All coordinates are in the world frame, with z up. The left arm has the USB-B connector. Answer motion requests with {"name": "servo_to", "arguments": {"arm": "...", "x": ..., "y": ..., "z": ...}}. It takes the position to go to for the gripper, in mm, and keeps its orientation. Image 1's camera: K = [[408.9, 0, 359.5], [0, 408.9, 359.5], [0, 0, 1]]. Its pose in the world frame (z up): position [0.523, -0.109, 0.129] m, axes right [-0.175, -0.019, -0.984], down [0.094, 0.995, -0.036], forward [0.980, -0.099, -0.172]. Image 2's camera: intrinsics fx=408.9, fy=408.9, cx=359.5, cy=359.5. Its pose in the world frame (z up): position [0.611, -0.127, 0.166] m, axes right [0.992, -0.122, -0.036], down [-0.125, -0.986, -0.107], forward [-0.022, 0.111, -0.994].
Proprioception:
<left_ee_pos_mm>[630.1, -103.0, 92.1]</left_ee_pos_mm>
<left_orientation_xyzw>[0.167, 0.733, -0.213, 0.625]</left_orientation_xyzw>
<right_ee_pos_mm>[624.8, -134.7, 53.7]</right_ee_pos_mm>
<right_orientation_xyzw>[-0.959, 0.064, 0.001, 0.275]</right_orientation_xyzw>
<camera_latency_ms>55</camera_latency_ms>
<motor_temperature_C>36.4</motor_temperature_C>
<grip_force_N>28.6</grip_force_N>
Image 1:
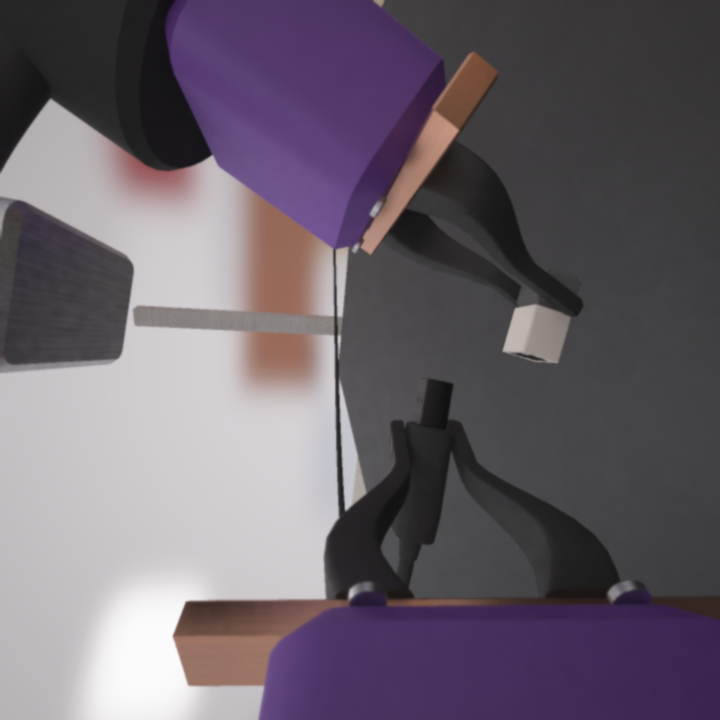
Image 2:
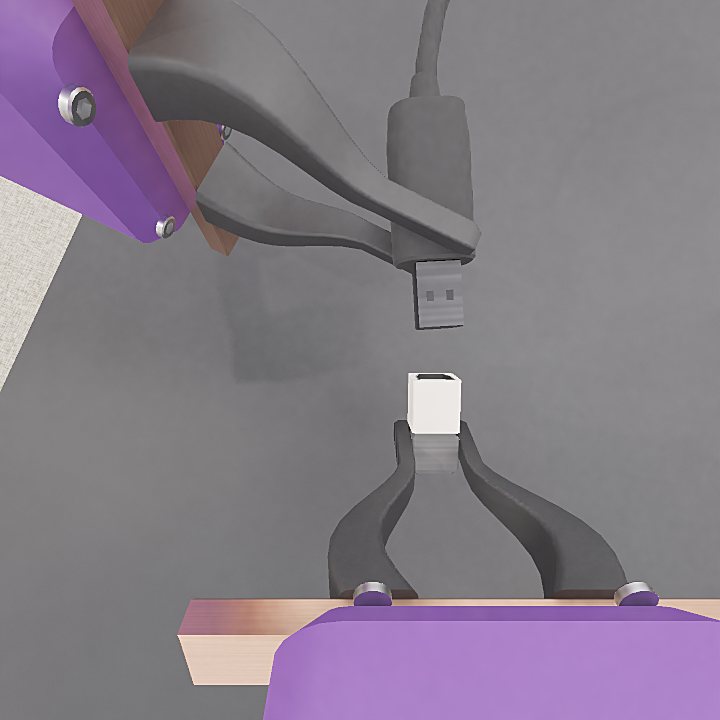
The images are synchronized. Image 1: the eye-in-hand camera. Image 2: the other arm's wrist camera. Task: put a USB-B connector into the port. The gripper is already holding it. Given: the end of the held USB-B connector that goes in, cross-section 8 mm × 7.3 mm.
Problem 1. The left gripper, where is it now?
[630.1, -103.0, 92.1]
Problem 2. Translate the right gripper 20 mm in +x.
{"name": "servo_to", "arguments": {"arm": "right", "x": 644.8, "y": -134.7, "z": 53.7}}
